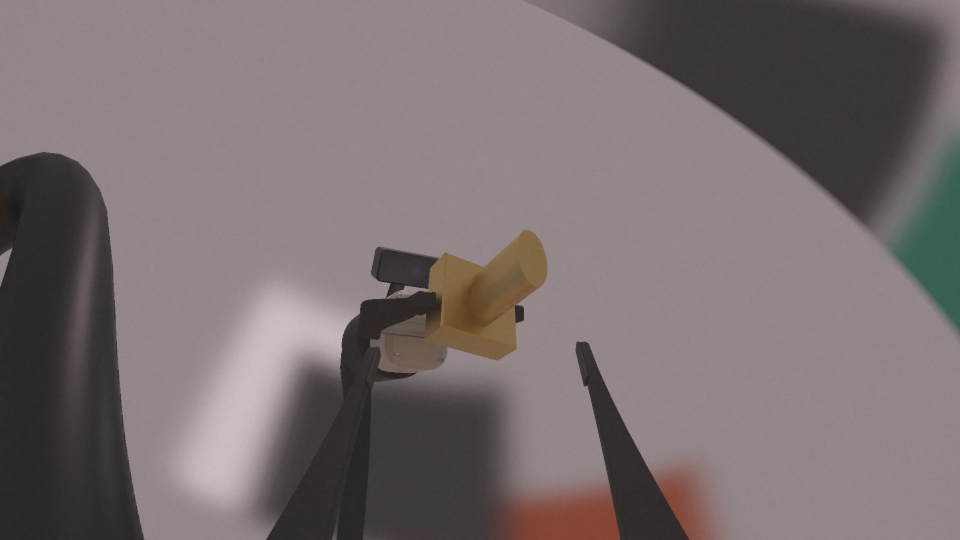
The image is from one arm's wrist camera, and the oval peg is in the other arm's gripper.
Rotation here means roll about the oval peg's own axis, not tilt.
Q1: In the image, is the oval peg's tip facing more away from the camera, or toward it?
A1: toward
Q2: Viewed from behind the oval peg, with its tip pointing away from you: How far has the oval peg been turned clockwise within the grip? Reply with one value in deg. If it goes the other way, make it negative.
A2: -9
